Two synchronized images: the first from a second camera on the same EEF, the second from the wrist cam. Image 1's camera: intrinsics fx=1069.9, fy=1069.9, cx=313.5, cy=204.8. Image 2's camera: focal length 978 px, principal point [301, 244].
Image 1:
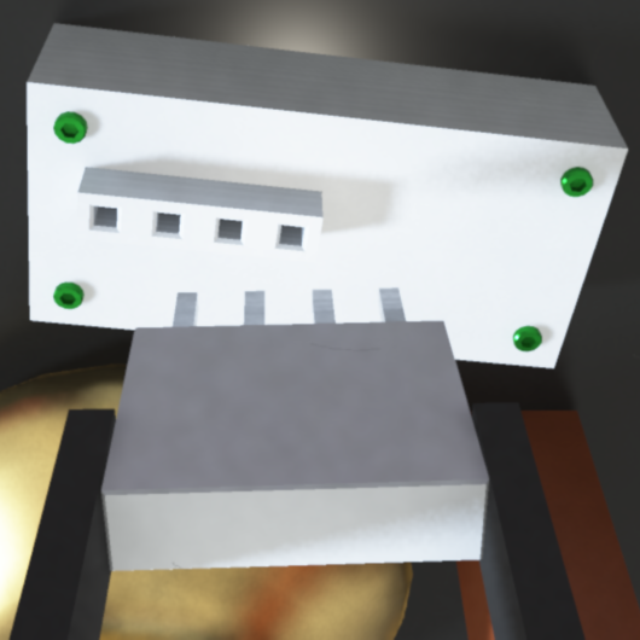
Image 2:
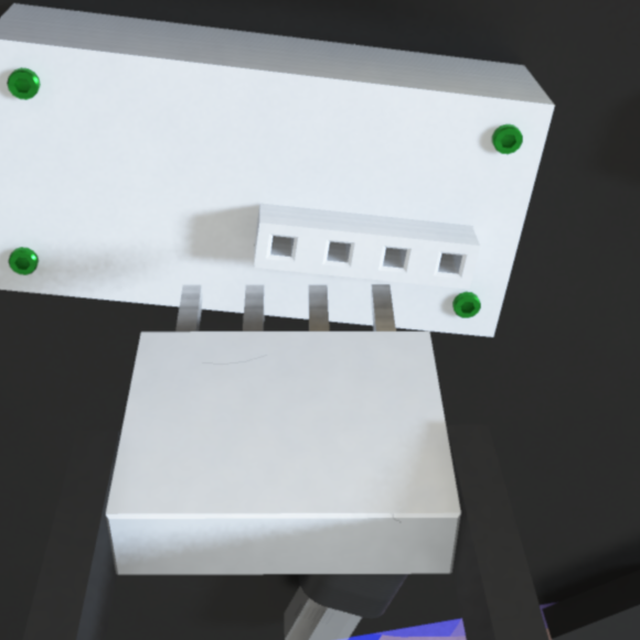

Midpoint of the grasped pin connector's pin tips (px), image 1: [288, 298]
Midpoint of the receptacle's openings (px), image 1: [199, 228]
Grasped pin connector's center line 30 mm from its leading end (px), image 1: [294, 459]
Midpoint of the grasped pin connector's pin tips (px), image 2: [286, 291]
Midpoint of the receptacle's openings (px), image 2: [367, 256]
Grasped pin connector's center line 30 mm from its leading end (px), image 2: [284, 472]
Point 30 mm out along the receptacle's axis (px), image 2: [390, 382]
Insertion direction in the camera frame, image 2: [-0.03, -0.46, 0.89]
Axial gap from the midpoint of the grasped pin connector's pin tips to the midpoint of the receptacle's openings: 12 mm
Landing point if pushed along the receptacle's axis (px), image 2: [285, 246]
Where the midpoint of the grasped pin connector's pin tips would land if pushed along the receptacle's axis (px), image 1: [288, 239]
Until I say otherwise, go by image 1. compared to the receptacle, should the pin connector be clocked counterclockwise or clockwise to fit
clockwise
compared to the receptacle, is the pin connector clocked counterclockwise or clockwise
counterclockwise
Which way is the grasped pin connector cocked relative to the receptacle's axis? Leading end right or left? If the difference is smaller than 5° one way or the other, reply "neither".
neither
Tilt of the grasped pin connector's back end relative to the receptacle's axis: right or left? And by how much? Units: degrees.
Right, 1°
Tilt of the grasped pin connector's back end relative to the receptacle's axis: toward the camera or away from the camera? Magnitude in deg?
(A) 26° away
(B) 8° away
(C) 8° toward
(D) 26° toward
C
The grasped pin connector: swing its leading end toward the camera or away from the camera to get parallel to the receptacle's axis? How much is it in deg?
Toward, 8°
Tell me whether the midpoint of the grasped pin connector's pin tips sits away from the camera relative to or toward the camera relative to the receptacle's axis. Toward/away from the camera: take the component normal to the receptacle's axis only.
Away
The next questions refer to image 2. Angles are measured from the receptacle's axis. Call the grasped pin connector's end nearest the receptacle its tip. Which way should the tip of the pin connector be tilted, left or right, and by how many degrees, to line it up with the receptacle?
Left, 2 degrees
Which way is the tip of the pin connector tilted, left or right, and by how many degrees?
Right, 2 degrees
